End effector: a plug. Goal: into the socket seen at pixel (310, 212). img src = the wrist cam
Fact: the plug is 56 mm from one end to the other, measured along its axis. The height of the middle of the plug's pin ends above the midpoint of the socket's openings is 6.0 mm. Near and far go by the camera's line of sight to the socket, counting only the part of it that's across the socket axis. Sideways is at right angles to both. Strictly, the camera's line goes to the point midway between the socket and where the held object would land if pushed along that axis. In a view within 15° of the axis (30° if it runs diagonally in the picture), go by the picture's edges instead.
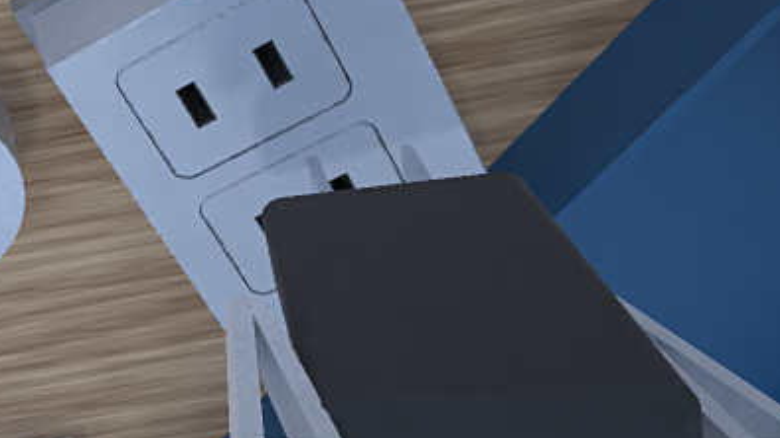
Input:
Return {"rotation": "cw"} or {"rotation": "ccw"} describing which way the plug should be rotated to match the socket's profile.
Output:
{"rotation": "ccw"}
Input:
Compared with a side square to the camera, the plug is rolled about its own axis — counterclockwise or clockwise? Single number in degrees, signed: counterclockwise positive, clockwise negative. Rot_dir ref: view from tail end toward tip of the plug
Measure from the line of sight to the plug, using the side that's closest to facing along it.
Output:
-14
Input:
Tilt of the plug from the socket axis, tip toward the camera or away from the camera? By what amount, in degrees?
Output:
12° away
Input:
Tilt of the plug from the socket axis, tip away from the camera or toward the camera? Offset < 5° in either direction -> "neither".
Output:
away
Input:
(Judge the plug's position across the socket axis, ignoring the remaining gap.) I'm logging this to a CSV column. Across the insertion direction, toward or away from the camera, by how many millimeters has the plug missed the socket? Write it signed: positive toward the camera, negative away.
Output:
8.3
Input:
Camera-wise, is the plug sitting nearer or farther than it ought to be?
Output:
nearer
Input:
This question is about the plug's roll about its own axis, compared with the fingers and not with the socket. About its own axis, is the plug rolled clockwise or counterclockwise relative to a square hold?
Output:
counterclockwise
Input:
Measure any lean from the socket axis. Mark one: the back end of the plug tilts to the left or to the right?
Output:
left
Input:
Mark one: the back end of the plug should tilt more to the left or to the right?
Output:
right
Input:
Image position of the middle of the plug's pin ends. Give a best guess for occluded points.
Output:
[360, 168]
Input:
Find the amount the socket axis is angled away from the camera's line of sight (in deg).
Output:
44
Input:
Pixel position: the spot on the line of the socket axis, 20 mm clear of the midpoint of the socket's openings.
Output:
[369, 302]
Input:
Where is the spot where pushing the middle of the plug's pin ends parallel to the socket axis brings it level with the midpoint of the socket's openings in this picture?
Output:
[342, 145]
